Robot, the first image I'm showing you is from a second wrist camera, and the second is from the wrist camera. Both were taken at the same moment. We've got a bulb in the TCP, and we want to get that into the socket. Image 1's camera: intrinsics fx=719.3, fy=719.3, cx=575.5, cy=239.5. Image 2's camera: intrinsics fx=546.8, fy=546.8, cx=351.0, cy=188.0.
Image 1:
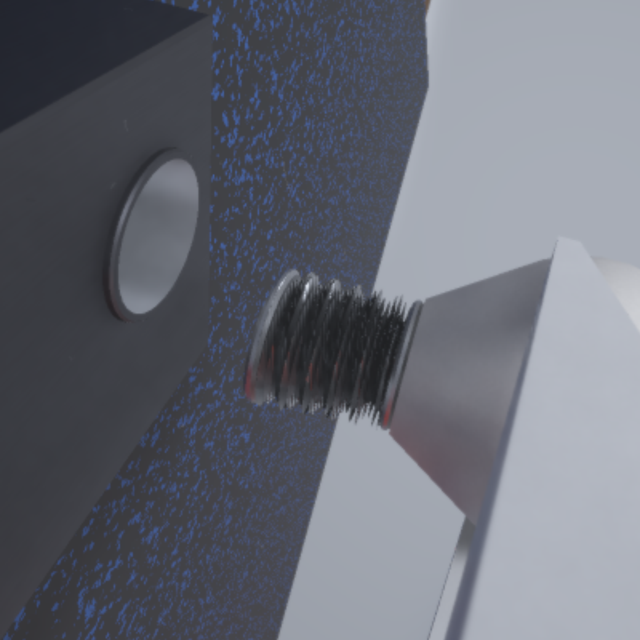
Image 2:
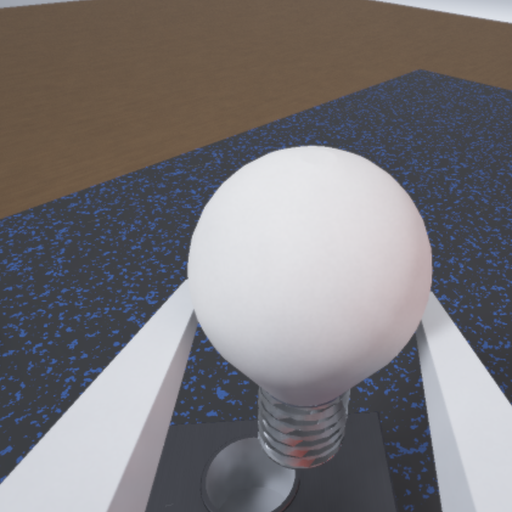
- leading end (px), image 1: (268, 333)
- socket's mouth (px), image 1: (162, 236)
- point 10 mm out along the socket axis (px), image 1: (222, 249)
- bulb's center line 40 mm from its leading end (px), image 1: (479, 381)
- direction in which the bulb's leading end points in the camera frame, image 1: [-0.95, -0.25, -0.16]
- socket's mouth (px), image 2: (251, 475)
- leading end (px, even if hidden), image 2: (301, 433)
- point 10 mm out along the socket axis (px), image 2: (249, 454)
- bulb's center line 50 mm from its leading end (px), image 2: (310, 298)
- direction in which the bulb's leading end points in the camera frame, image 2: [-0.08, 0.89, 0.44]
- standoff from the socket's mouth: 19.2 mm
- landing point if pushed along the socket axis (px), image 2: (301, 475)
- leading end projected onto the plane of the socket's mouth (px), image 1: (160, 310)
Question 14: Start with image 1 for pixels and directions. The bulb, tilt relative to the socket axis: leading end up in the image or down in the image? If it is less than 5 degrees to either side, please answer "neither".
neither
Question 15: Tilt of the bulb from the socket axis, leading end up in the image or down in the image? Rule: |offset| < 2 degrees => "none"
none
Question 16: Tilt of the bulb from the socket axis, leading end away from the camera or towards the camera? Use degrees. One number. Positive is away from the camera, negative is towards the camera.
-2
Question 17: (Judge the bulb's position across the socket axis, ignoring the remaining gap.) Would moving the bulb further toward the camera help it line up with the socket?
Yes
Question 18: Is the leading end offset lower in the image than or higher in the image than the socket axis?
lower
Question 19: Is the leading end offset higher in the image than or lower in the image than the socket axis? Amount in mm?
lower, 12.7 mm
